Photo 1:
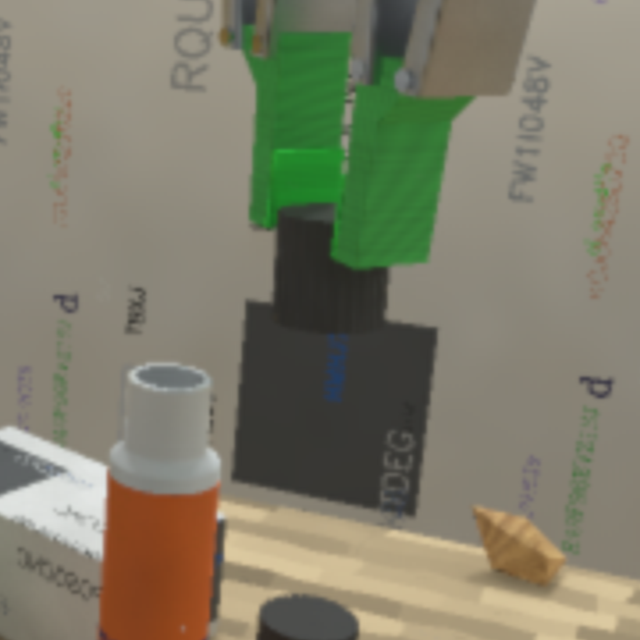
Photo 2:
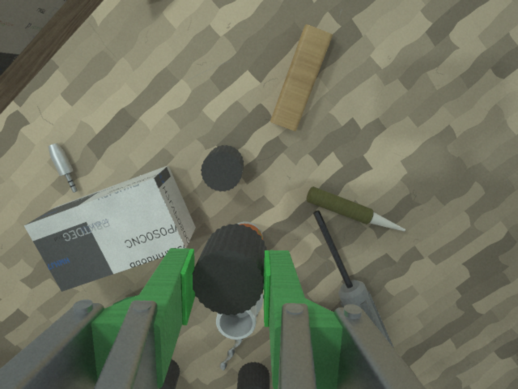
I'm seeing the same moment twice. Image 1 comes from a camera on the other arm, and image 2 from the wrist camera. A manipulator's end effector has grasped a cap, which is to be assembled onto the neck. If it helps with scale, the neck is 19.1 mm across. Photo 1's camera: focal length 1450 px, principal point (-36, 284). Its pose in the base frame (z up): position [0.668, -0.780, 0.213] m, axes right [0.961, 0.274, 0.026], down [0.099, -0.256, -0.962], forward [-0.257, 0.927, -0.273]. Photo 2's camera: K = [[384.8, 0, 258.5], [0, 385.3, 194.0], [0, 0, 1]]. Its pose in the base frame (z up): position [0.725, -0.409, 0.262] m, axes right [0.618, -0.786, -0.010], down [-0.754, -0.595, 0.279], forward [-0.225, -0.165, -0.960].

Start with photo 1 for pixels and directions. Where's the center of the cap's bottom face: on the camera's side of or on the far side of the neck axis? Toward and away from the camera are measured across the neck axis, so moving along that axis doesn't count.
far side

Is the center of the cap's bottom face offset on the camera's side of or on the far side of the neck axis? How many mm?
far side, 21.9 mm

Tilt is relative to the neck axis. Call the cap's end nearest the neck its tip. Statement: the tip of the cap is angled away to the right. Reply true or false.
true

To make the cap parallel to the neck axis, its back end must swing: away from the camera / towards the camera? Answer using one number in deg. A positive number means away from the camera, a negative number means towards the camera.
-3
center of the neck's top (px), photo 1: (170, 377)
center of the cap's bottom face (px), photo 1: (328, 320)
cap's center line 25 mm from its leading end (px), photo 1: (334, 215)
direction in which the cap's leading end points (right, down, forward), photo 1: [0.00, 0.97, 0.22]
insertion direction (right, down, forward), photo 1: [-0.03, 0.96, 0.27]
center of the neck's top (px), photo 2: (235, 322)
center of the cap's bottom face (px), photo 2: (236, 252)
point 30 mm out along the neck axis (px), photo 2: (230, 367)
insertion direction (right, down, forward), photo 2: [0.01, -0.28, 0.96]
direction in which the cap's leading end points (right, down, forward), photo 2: [0.07, -0.28, 0.96]
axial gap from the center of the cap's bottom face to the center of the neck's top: 10.0 mm
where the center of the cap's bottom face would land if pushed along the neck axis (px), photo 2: (237, 243)
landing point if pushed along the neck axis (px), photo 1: (324, 361)
